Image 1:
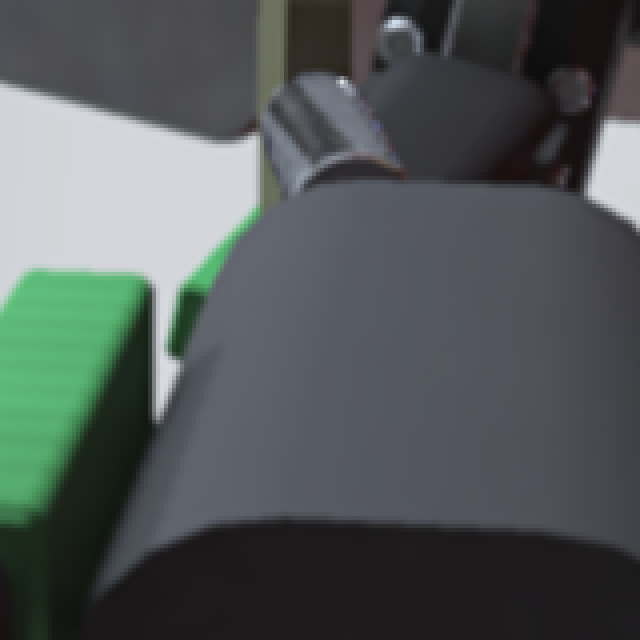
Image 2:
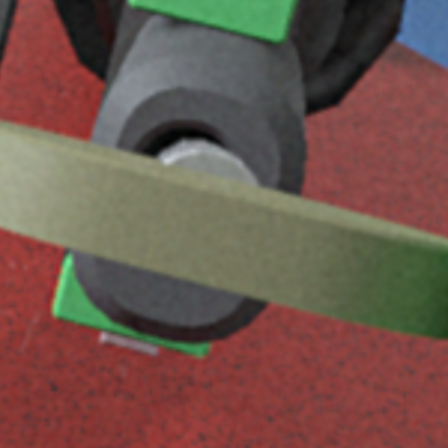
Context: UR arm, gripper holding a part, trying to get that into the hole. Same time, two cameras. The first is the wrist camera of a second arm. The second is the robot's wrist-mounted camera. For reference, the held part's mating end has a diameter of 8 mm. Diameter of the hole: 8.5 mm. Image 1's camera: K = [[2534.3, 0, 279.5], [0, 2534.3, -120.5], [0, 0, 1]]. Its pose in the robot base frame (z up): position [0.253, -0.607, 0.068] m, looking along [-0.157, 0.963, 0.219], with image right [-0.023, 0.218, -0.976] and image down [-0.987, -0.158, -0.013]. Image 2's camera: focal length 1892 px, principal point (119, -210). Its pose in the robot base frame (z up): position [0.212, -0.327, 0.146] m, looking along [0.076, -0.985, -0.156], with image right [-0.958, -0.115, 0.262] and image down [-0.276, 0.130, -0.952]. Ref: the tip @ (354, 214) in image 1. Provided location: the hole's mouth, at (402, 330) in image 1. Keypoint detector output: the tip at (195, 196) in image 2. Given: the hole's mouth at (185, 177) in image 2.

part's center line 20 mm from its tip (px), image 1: (320, 134)
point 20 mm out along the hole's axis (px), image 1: (419, 219)
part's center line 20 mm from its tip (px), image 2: (201, 210)
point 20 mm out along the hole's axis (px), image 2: (172, 235)
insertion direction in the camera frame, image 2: [0.08, -0.01, 1.00]
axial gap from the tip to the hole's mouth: 23.5 mm
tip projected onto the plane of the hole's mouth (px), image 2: (207, 133)
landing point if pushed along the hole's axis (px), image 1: (323, 344)

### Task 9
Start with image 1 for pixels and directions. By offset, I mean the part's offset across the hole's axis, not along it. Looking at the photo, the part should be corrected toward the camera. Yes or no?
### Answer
Yes

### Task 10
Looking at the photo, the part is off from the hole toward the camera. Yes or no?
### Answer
No

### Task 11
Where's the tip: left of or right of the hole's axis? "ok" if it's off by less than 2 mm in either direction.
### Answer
left

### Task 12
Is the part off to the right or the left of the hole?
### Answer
It's off to the left.

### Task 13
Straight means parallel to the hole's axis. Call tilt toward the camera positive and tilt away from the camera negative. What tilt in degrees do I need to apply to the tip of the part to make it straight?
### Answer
-3°

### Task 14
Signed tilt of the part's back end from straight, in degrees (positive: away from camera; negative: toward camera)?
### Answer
+3°

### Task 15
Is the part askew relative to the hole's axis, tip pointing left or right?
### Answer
right

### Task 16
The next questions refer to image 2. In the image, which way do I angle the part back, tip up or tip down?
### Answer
Tip up

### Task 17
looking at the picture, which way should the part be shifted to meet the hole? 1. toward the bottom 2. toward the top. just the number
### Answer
1

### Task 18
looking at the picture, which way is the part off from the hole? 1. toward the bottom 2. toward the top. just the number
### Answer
2
